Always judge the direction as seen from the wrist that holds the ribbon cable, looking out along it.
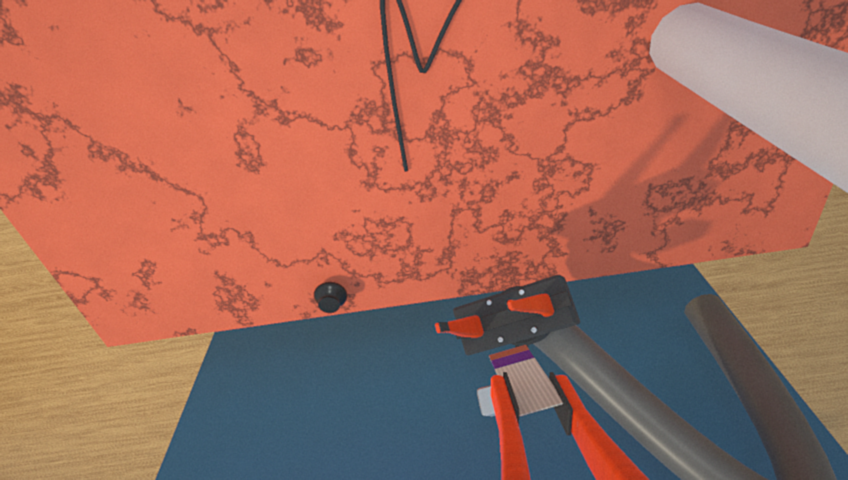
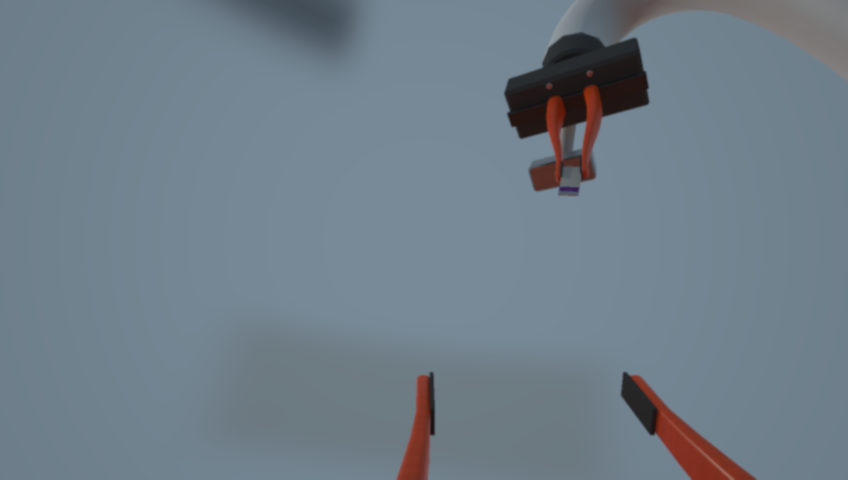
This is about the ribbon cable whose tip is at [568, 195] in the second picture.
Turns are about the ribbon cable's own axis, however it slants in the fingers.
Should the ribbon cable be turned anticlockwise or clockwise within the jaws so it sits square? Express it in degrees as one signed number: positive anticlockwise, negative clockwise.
-15
